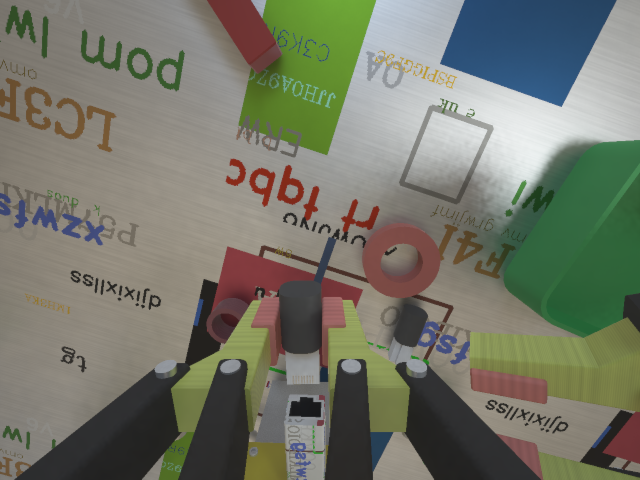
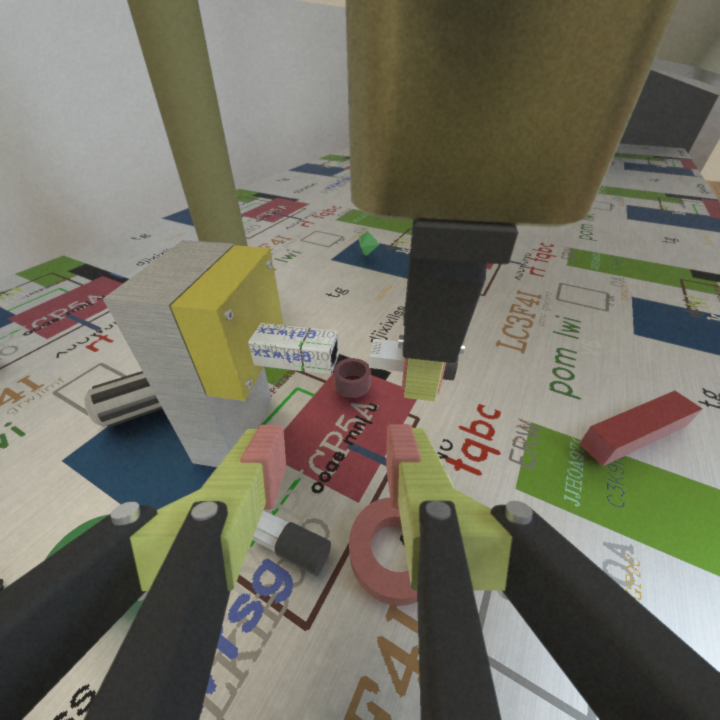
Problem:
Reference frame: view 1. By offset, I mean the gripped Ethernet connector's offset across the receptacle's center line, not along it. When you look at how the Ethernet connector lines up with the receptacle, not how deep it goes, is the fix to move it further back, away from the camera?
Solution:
Yes
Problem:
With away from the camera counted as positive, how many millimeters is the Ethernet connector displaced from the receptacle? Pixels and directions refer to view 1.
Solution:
-2 mm
